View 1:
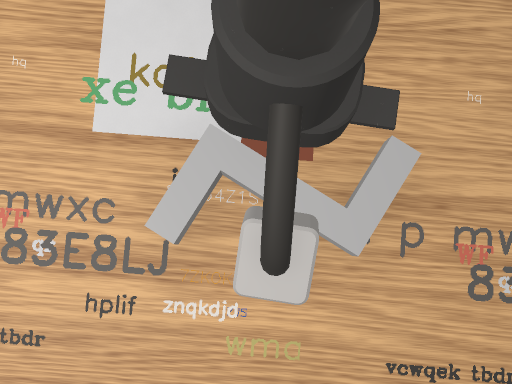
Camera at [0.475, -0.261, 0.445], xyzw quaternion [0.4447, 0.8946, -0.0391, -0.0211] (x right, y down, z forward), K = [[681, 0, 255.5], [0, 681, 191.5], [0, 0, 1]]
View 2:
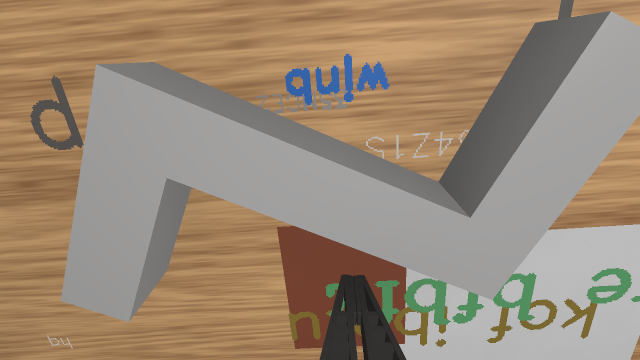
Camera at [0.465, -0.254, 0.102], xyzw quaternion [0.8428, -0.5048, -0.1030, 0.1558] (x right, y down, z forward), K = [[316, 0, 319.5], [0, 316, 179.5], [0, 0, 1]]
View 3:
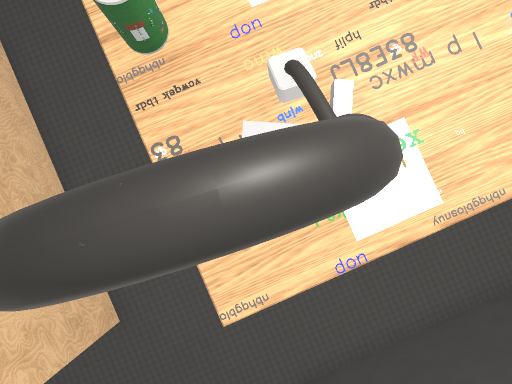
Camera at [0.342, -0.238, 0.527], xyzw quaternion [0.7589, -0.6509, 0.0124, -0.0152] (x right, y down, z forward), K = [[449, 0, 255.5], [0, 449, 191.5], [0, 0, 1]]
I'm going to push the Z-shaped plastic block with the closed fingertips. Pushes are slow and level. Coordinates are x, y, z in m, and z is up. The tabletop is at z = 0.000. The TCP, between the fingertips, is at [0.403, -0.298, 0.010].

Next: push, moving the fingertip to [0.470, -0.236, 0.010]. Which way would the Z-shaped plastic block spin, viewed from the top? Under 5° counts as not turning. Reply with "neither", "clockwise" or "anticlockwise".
anticlockwise

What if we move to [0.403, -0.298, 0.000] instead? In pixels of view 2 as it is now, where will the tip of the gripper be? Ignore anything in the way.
[350, 263]

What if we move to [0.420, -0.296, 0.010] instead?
[371, 240]

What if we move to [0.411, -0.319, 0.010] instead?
[414, 287]
